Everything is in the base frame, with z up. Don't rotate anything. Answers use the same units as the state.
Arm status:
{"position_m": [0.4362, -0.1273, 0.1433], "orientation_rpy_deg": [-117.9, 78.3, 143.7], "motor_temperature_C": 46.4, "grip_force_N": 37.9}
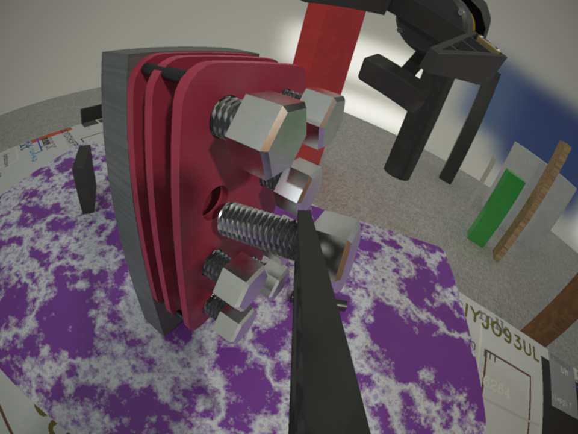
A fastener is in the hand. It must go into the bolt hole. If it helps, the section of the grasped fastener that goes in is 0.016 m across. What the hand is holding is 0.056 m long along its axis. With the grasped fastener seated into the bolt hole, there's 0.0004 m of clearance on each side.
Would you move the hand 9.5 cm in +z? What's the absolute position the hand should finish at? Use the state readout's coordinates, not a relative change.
[0.4362, -0.1273, 0.2383]
